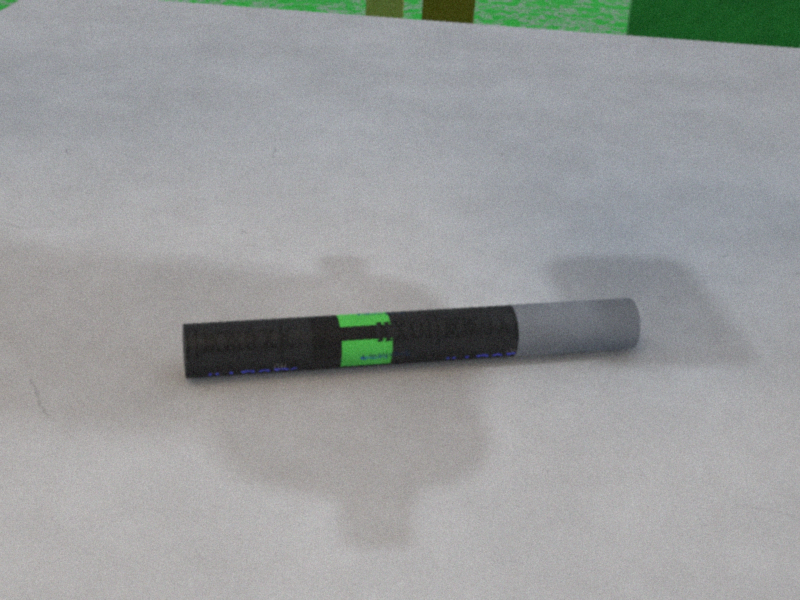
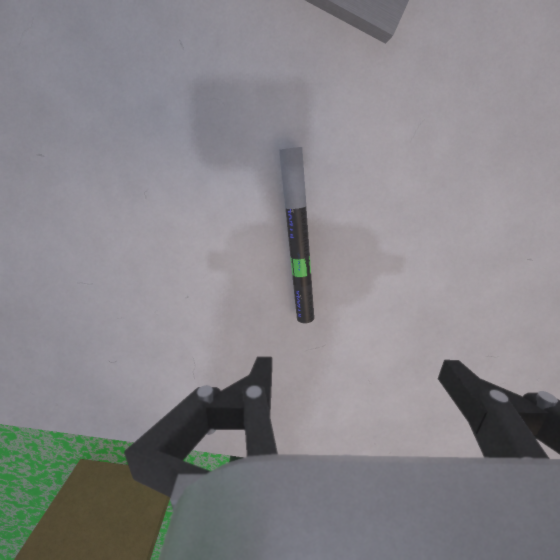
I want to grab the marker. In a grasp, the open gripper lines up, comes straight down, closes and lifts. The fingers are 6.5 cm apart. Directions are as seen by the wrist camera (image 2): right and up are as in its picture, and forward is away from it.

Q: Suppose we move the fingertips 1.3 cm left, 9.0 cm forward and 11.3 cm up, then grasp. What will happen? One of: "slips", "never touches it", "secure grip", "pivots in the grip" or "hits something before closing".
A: secure grip
